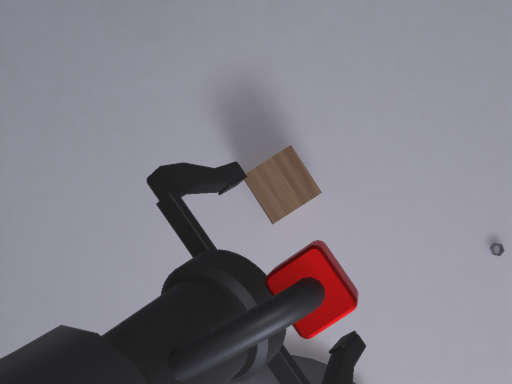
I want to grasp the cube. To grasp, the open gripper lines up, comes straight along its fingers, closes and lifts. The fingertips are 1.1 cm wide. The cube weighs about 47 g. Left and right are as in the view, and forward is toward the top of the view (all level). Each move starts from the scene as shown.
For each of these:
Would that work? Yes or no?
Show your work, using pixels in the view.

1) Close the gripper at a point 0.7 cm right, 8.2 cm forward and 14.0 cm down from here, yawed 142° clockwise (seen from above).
Open fingertips: (228, 127) and (358, 167)
Their height above the table: 1.9 cm
Way in: clear.
The fingers overlap it by 0.3 cm from their tips.
They meet a corner or a slope.
That's too steep for friction to hold.
Answer: No

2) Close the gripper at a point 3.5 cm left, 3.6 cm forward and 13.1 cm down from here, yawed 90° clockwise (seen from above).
Open fingertips: (182, 245) and (296, 165)
Their height above the table: 2.8 cm
Way in: a finger hits the cube at (287, 148).
Answer: No

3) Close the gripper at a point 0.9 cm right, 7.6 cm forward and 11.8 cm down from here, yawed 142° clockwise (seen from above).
Open fingertips: (229, 130) and (365, 172)
Their height above the table: 4.1 cm
Way in: clear.
The fingers overlap it by 0.3 cm from their tips.
They meet a corner or a slope.
That's too steep for friction to hold.
Answer: No

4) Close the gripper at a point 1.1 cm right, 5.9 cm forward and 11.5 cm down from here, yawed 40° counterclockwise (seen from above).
Open fingertips: (231, 155) and (369, 193)
Their height above the table: 4.4 cm
Way in: clear.
The fingers overlap it by 0.4 cm from their tips.
They meet a corner or a slope.
That's too steep for friction to hold.
Answer: No

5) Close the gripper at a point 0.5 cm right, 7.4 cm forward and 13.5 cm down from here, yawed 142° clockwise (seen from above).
Open fingertips: (225, 137) and (357, 177)
Their height above the table: 2.4 cm
Way in: clear.
The fingers overlap it by 1.5 cm from their tips.
They meet a corner or a slope.
That's too steep for friction to hold.
Answer: No
